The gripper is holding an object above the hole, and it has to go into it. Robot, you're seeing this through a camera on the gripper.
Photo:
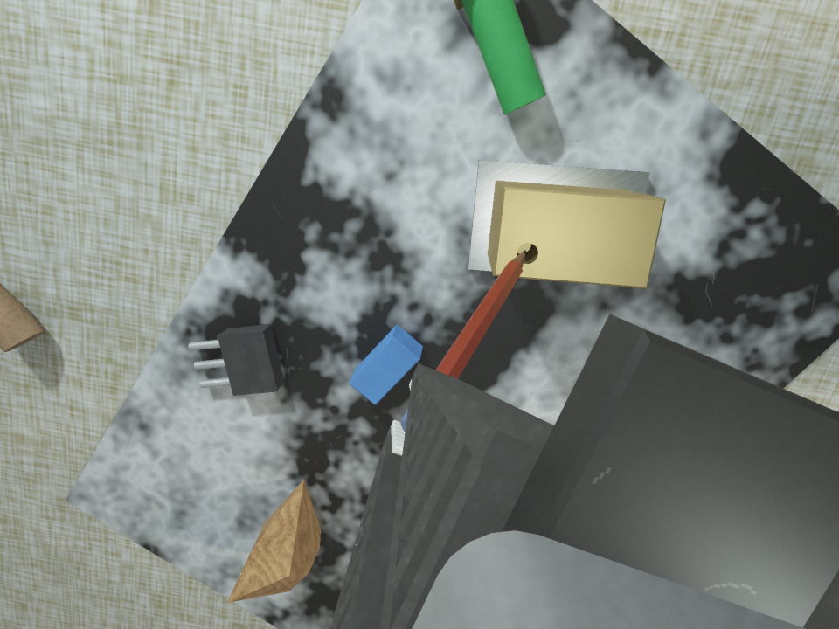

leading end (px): (525, 250)
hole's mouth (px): (527, 253)
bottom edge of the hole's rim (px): (526, 264)
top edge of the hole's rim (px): (528, 242)
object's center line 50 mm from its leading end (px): (487, 310)
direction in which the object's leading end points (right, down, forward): [0.42, -0.51, 0.75]

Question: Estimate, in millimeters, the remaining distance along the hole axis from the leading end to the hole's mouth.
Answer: Hard to tell from nearly end-on: probably 0 to 5 mm. A side view would help.
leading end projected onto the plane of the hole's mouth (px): (525, 250)
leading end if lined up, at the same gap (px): (527, 253)
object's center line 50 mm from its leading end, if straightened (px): (543, 279)

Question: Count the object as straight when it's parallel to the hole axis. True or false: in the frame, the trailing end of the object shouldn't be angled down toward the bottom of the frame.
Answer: True

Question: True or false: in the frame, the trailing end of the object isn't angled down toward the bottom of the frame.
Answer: False

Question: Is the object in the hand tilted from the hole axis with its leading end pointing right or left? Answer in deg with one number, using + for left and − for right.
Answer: -20

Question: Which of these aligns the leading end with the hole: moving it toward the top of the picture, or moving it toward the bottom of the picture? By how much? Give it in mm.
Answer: down, 1.2 mm

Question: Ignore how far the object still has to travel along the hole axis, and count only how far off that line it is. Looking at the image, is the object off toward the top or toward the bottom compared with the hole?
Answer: It's off toward the top of the image.
